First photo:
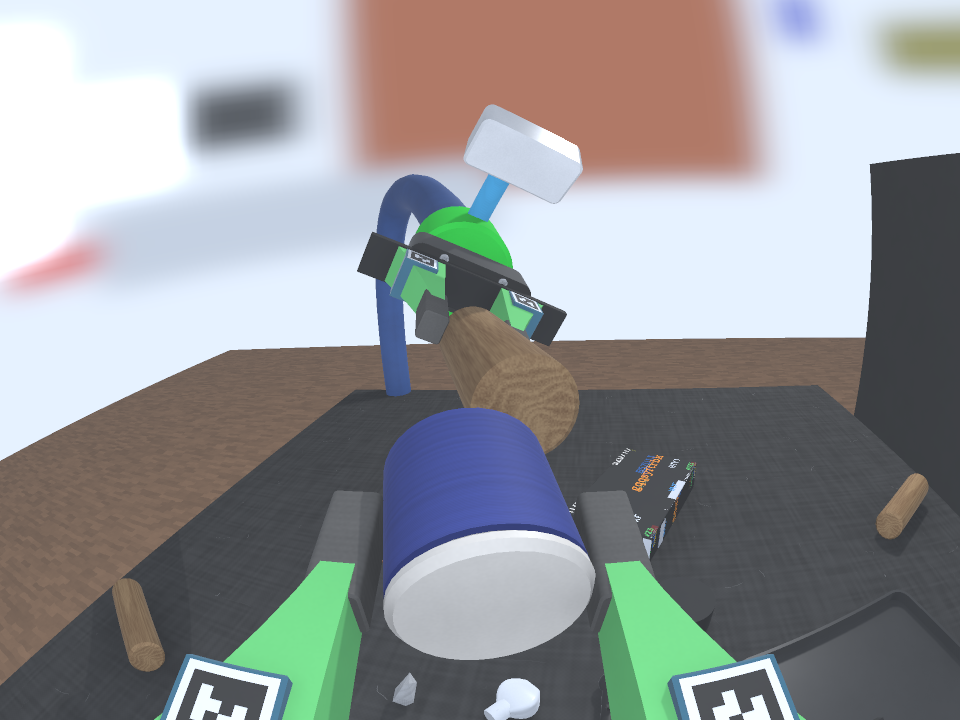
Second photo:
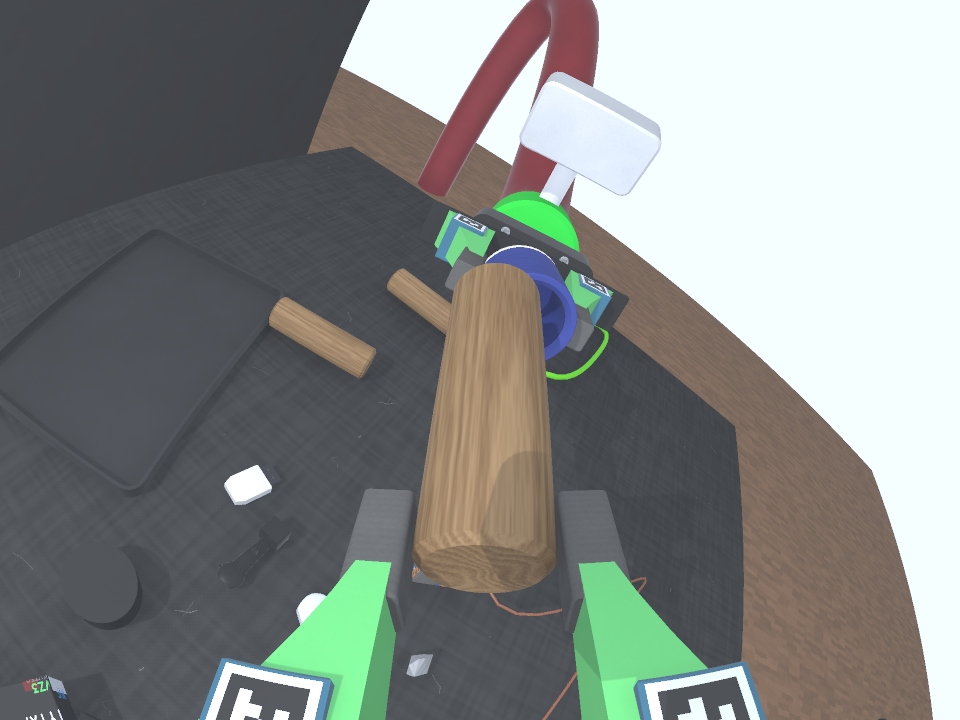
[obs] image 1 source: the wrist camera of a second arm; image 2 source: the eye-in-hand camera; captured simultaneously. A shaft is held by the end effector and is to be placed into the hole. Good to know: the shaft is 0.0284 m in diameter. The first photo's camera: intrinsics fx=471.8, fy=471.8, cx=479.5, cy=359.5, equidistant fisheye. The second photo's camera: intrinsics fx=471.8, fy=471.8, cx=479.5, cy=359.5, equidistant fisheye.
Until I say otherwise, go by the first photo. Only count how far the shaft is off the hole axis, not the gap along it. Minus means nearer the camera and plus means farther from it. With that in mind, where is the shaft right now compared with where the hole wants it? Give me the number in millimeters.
-3 mm
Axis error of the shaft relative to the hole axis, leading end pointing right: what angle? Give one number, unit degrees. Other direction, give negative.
4
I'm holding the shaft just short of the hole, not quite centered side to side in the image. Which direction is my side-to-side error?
Rightward.
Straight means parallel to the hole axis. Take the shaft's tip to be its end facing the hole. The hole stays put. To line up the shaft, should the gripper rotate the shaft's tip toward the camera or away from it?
Rotate the tip 12° away from the camera.
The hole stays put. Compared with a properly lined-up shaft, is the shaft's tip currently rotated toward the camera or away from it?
The tip is rotated 12° toward the camera.
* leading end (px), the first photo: x=528, y=411
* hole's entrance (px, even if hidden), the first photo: x=465, y=475
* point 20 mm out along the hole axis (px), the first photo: x=455, y=426
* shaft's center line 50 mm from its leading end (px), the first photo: x=490, y=362
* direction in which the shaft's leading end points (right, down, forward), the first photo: [0.17, 0.24, -0.96]
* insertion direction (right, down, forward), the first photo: [0.15, 0.44, -0.88]
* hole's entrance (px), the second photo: x=528, y=321
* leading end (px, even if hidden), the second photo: x=496, y=297
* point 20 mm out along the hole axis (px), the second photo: x=534, y=346
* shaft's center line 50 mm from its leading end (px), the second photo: x=491, y=410
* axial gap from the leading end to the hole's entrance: 12 mm
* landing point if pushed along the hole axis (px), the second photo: x=494, y=284
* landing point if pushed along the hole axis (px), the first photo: x=541, y=440
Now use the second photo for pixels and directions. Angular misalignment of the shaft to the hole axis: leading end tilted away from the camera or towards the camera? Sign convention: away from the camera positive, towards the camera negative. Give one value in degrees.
-11
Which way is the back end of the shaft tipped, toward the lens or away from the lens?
Away from the lens
